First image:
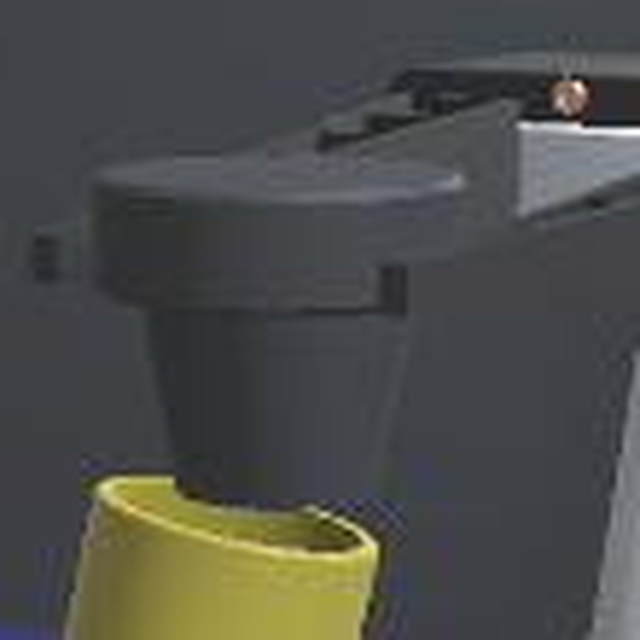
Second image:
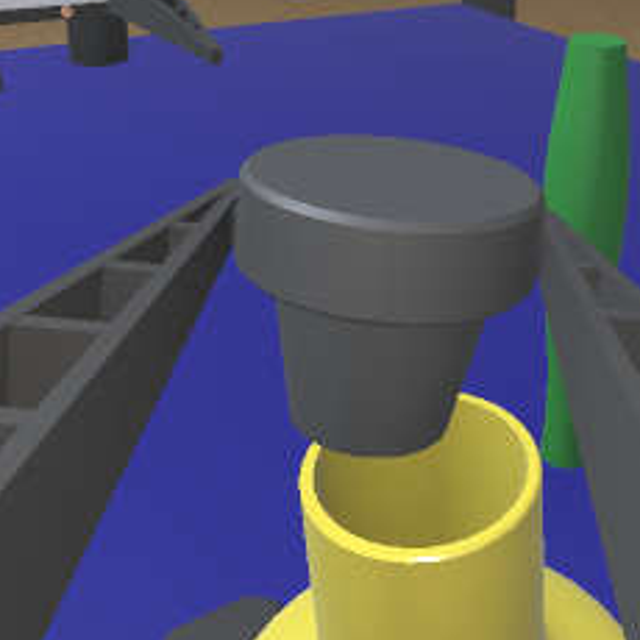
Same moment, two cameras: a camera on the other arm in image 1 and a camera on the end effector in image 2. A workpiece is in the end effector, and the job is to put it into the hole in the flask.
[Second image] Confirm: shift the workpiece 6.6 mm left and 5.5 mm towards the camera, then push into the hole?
Not yet. That move goes the wrong way. Swing the workpiece's back end 10 deg left and 7 deg towards the camera, pivoting on its leading end. Move the workpiece 6.6 mm right and 5.5 mm towards the camera. Then guide it straight in.
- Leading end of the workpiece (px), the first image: x=275, y=489
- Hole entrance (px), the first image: x=238, y=515
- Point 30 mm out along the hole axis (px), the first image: x=293, y=266
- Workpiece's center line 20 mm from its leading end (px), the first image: x=276, y=316
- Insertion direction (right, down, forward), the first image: [-0.21, 0.95, 0.23]
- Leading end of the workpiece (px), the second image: x=369, y=412
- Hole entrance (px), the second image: x=420, y=463
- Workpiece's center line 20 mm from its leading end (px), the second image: x=383, y=283
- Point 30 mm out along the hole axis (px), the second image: x=407, y=278
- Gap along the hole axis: 5.4 mm
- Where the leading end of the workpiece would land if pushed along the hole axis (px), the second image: x=372, y=442
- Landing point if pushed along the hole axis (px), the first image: x=265, y=534

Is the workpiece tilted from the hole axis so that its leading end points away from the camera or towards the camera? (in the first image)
Away
